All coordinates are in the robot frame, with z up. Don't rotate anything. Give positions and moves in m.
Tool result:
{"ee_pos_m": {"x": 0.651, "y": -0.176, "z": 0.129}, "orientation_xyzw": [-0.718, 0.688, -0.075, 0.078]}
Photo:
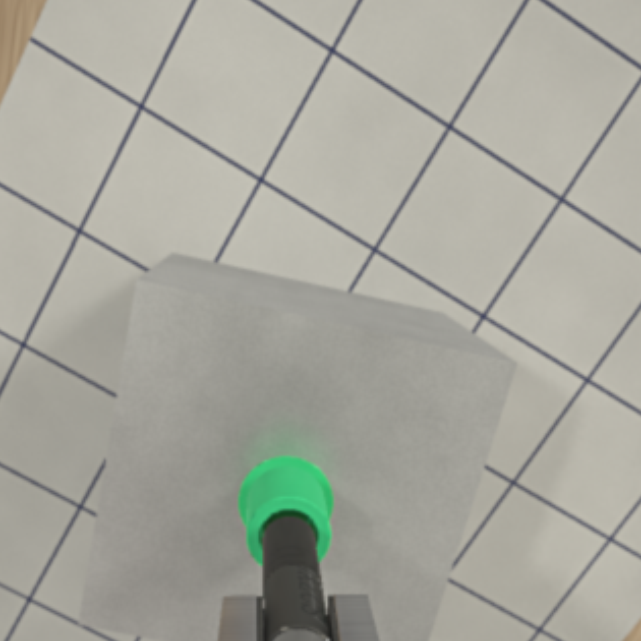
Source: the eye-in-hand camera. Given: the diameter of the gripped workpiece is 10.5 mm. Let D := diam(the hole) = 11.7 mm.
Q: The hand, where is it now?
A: {"x": 0.651, "y": -0.176, "z": 0.129}
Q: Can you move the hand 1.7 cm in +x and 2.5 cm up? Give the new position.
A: {"x": 0.668, "y": -0.176, "z": 0.154}
